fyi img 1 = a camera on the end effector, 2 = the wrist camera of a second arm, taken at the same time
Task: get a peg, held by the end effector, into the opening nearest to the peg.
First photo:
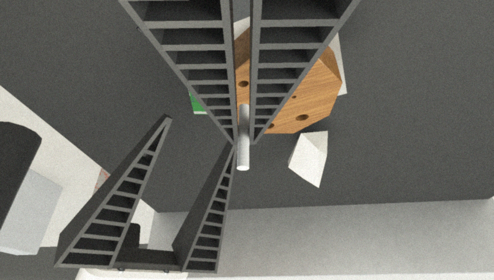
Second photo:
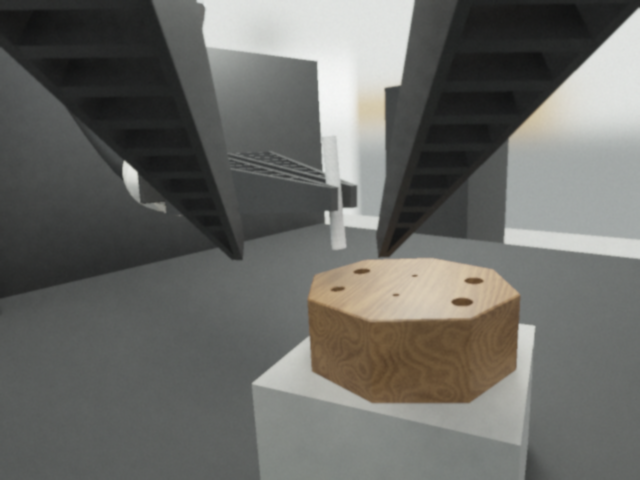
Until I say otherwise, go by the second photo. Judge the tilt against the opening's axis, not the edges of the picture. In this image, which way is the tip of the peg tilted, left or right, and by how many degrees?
Right, 3 degrees
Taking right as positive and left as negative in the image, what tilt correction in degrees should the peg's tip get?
-3°
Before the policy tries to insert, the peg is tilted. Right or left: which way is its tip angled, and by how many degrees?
Right, 3 degrees
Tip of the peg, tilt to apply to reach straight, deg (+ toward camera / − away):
-2°
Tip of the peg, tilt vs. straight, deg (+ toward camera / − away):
2°
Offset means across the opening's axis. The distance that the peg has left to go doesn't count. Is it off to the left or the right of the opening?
right
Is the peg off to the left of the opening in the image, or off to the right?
It's off to the right.
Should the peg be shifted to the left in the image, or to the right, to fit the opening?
It should be shifted to the left.
